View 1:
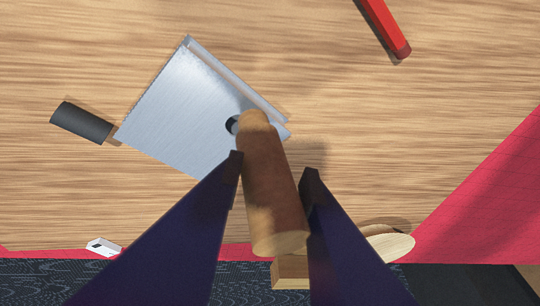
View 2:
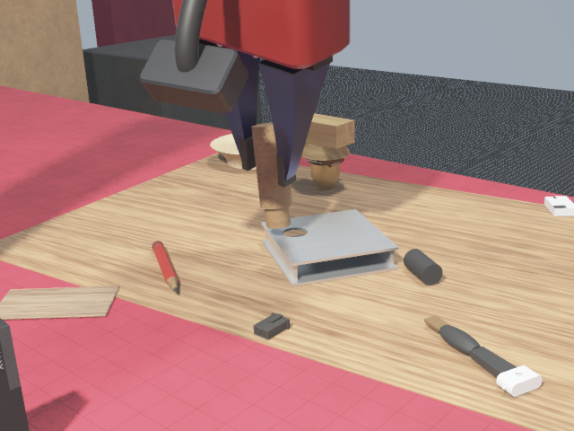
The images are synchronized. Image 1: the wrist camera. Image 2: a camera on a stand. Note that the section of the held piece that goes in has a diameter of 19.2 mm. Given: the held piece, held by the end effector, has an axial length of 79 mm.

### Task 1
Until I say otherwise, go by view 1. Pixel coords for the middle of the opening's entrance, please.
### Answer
[240, 126]

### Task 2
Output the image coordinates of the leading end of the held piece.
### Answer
[252, 120]

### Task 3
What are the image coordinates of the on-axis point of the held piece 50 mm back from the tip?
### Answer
[268, 186]

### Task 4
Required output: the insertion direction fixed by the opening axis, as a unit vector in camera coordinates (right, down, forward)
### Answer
[-0.09, -0.69, 0.72]

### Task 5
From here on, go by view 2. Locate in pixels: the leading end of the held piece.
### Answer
[278, 225]

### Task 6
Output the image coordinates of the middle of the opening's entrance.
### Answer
[295, 232]

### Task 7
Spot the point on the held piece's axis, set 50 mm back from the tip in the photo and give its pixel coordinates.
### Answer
[272, 162]

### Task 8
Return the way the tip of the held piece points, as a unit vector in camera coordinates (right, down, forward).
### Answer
[0.10, 0.97, 0.23]

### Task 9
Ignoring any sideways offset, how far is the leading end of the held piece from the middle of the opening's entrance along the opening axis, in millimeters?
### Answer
8 mm

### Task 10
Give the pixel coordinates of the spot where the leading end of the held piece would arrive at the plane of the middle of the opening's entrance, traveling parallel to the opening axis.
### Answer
[279, 235]

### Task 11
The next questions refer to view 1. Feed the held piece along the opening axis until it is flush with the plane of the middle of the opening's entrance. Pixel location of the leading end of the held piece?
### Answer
[252, 113]

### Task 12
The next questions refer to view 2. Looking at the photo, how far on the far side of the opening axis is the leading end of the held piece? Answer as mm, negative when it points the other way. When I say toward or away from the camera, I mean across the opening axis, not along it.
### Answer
-5

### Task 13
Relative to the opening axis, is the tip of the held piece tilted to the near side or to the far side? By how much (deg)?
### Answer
Near side, 8°

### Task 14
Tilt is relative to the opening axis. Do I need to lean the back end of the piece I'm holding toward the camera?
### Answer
Yes.

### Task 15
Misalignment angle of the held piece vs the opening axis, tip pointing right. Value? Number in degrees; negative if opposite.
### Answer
4

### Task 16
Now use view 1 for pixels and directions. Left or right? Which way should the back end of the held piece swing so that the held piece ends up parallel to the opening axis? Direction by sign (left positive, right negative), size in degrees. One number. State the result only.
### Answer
7

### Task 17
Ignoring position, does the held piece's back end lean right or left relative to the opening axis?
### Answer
Right

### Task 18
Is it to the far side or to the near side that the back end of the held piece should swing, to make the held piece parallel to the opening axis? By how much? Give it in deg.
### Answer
Near side, 5°
